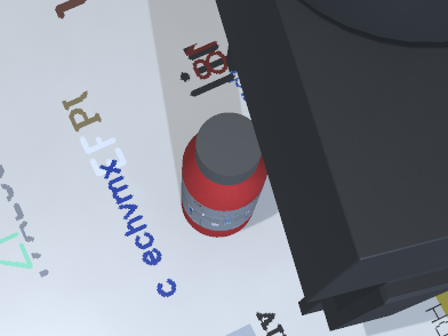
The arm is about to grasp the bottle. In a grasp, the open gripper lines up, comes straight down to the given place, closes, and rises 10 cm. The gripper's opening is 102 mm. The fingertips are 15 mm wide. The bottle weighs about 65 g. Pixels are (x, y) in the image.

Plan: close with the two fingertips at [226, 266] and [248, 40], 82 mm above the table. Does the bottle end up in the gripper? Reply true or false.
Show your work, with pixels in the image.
Way in: clear.
The fingers overlap it by 7 mm from their tips.
Width at the pads: 27 mm
Once gripped, the pads press on it head-on.
Weight: about 65 g
Center of mass: [222, 179], 4 mm horizontally from the middle of where it's gripped
The pads can hold that.
Answer: true
